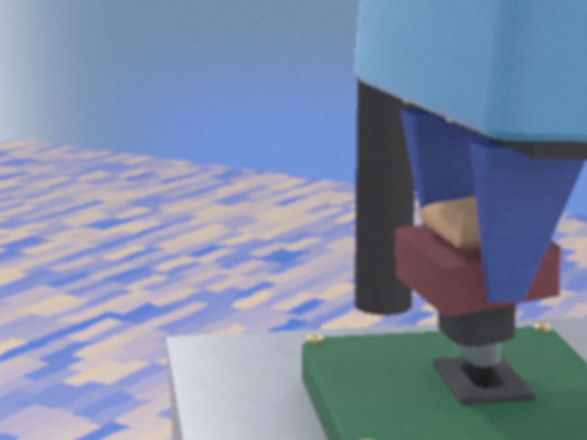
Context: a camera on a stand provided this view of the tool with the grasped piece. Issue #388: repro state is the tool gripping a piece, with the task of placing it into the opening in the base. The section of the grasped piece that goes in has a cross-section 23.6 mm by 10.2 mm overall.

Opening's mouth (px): (482, 375)
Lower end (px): (476, 353)
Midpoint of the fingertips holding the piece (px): (474, 281)
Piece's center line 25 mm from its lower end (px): (476, 282)
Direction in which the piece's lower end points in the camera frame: [0.03, 0.88, 0.48]
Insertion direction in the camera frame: [-0.02, 0.91, 0.41]
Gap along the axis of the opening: 4.0 mm
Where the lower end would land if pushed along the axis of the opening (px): (475, 364)
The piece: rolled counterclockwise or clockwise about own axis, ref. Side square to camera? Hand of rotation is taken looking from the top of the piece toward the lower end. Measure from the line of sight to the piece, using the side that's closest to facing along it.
Counterclockwise
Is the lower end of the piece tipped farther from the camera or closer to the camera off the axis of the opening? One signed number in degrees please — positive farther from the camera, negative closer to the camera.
4
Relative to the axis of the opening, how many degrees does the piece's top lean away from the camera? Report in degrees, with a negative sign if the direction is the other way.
-4
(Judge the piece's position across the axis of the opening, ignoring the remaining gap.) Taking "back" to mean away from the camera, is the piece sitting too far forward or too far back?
too far back
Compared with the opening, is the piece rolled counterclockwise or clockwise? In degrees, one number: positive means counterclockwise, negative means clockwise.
10
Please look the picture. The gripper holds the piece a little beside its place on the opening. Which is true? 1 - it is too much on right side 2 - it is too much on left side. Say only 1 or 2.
2
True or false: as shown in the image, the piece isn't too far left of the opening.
False
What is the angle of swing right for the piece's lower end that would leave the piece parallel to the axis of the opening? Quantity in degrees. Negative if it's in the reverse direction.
-2
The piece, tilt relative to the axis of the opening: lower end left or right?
Right
